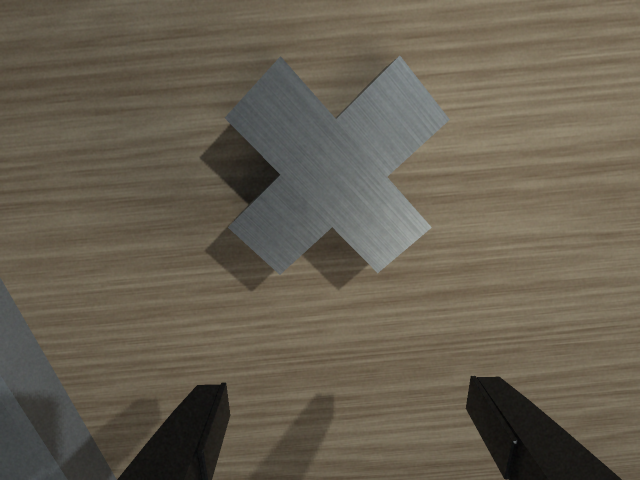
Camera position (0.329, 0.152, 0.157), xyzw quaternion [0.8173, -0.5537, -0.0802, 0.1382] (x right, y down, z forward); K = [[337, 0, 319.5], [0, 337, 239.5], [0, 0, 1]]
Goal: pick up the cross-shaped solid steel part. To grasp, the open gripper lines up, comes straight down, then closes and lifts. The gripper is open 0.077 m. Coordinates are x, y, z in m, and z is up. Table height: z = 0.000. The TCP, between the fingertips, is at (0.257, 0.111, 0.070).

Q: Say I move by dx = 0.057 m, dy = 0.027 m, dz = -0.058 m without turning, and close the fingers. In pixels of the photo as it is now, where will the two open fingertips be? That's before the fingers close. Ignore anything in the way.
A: (239, 176) and (419, 173)

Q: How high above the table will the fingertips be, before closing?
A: 0.012 m

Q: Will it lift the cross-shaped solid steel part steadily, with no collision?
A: Yes

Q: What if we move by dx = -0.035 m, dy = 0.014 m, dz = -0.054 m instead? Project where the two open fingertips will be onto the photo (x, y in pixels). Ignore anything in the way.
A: (205, 361) and (360, 357)

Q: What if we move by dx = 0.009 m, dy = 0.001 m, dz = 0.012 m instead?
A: (222, 406) and (496, 398)

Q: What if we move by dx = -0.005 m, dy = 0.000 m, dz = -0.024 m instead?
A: (239, 362) and (434, 357)

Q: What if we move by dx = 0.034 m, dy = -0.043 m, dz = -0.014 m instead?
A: (385, 330) and (603, 324)

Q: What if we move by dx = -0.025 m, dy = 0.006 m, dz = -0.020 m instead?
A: (205, 403) and (400, 398)

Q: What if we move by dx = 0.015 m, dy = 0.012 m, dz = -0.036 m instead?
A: (232, 293) and (421, 289)

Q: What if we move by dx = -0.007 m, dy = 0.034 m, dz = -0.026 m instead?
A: (155, 336) and (354, 331)
